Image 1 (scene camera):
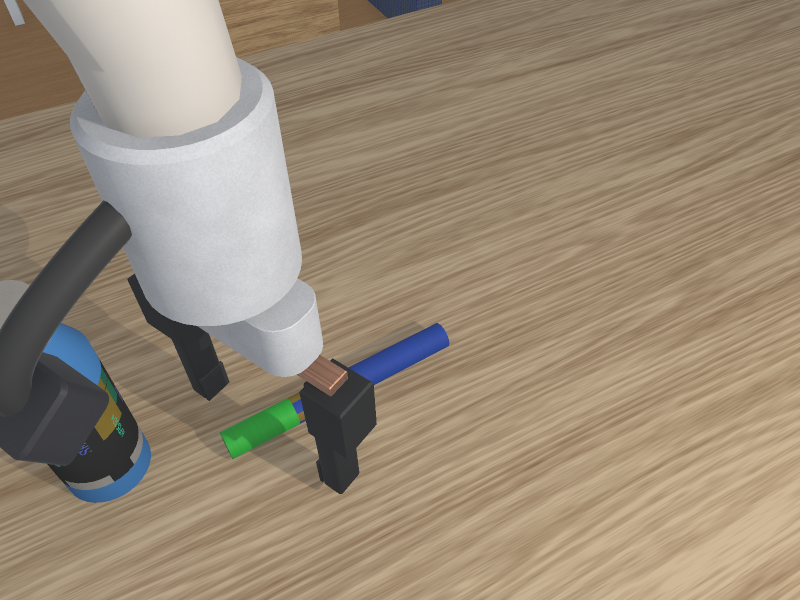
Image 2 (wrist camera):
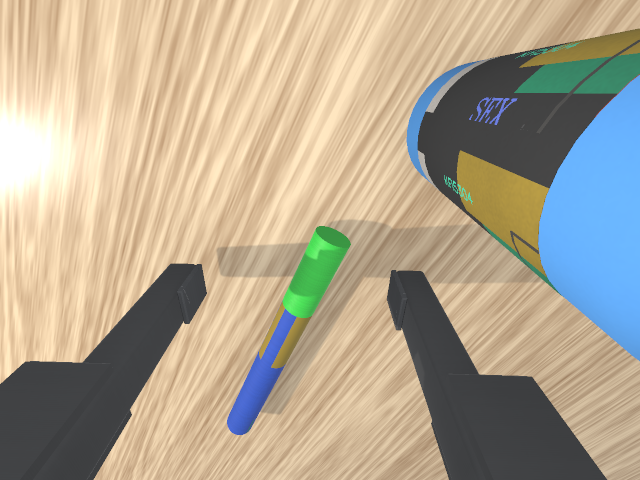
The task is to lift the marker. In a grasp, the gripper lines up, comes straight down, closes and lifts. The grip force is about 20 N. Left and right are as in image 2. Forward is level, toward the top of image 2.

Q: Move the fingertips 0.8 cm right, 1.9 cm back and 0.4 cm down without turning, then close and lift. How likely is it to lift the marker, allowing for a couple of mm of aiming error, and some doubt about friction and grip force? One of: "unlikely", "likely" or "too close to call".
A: too close to call
